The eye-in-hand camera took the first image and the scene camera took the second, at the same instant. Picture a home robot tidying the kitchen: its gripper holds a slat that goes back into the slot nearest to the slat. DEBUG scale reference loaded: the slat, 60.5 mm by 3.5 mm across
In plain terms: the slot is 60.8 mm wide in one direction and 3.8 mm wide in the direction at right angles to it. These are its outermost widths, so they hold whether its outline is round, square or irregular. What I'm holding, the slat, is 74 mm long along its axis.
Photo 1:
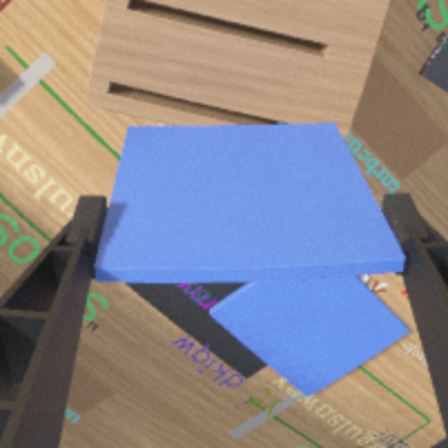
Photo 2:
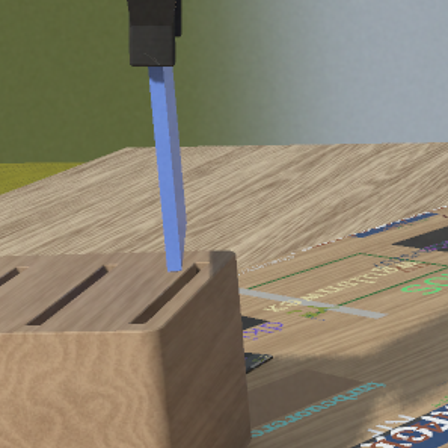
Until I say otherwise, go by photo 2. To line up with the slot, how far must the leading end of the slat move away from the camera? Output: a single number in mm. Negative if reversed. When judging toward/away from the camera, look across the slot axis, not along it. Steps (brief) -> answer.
Photo 2: leading end at (177, 246), slot at (172, 290)
Photo 1: leading end at (232, 130), slot at (206, 111)
Let g be the gap along the axis, d the offset away from photo 2's camera, and s the offset to the right in photo 2
s ≈ 2.6 mm
In photo 2 it looks 11.5 mm out along the axis: 0.97 g + 0.24 d = 11.5
In photo 1 it looks 7.3 mm across the axis (right is positive): 1.0 d + 0.04 s = 7.3
Solving: g = 10.1 mm, d = 7.2 mm
Answer: -7.2
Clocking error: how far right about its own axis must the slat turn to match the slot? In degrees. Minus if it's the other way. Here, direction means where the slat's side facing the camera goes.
-14
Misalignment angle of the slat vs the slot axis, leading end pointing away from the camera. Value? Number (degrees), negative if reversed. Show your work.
If it were straight, the slat would be seen about 78° from end-on
It's seen about 78° from end-on
Its rear end leans 78 - 78 = 0°
Answer: 0
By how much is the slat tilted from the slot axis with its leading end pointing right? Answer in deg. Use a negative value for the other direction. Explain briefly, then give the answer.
Leading end at (177, 246)
30 mm back along its center line: (167, 132)
If it were straight, that would be at (167, 133)
The difference has a component of 0.3 px right
At about 3.86 px/mm, that's 0.3 / 3.86 = 0.1 mm
Its rear end leans asin(0.1 / 30) = 0° that way
Answer: 0
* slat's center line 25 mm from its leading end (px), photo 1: (237, 167)
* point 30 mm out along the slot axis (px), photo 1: (207, 151)
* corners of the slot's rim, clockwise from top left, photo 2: (129, 323), (195, 262), (208, 262), (144, 323)
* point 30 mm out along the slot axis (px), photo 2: (161, 177)
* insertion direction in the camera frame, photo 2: [0.08, 0.97, 0.24]
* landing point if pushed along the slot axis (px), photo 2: (181, 282)
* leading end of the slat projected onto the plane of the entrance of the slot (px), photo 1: (230, 118)
